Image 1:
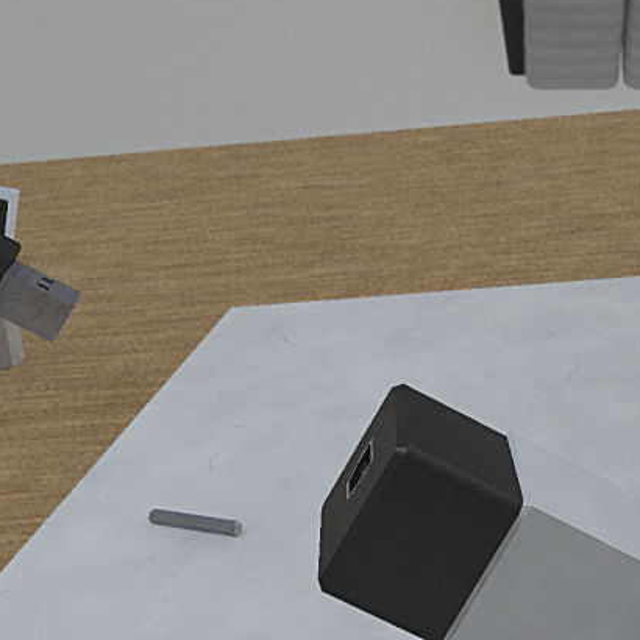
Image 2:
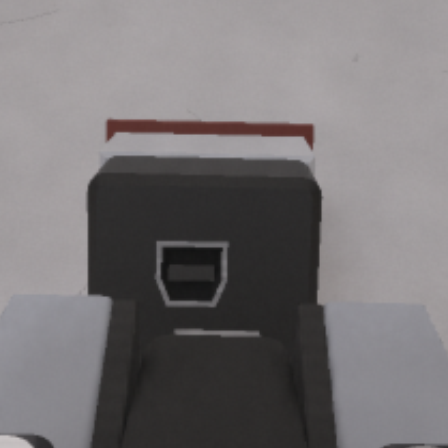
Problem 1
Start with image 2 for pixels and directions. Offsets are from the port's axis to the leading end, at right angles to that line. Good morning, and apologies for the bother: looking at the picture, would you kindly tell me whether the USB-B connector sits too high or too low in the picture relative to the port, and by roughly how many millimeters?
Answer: Too high, by 2.4 mm
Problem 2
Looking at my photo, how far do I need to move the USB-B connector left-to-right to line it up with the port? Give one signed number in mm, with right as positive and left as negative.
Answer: -3.8 mm
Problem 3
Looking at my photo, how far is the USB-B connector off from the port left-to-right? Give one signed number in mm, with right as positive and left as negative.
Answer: +3.8 mm
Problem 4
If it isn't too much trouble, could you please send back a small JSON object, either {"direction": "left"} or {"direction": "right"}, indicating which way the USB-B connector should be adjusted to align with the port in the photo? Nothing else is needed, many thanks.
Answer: {"direction": "left"}
